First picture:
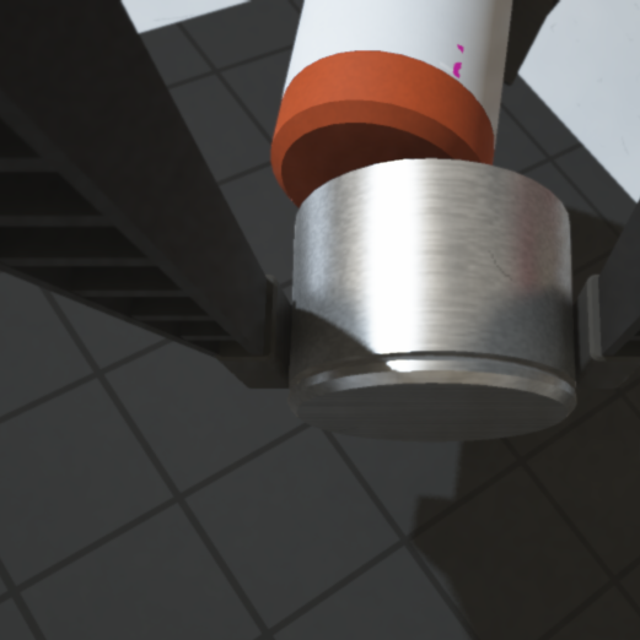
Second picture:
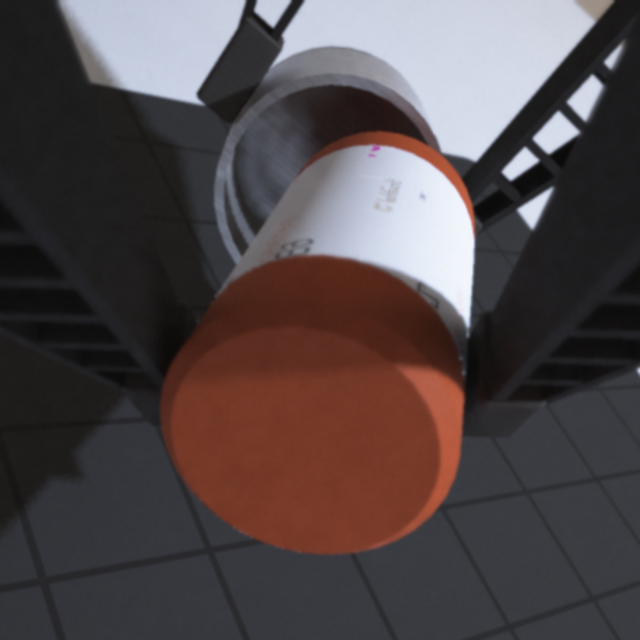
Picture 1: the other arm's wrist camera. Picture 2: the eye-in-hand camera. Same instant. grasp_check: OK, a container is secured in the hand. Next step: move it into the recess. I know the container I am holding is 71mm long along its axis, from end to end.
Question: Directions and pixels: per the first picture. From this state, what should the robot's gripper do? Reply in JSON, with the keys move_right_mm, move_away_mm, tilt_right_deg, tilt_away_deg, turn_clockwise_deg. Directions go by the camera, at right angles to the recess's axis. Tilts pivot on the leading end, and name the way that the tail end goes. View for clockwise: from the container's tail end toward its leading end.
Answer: {"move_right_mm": 8.7, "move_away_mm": 2.7, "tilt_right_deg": -7, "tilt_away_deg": -6, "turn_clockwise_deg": 0}
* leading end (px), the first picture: [378, 193]
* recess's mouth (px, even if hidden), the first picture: [432, 237]
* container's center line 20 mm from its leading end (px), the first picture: [396, 93]
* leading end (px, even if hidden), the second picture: [377, 230]
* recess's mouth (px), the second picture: [330, 203]
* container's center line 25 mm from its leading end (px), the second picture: [358, 286]
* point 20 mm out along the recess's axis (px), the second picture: [330, 242]
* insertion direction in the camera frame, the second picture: [0.03, -0.62, 0.79]
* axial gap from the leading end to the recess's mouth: 6.0 mm
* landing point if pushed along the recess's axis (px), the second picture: [375, 219]
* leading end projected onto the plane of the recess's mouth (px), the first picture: [378, 228]
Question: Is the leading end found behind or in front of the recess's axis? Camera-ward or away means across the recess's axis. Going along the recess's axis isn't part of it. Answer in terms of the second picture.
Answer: behind
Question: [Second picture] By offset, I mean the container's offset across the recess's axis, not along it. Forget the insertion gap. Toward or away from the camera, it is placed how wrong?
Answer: Too far away from the camera
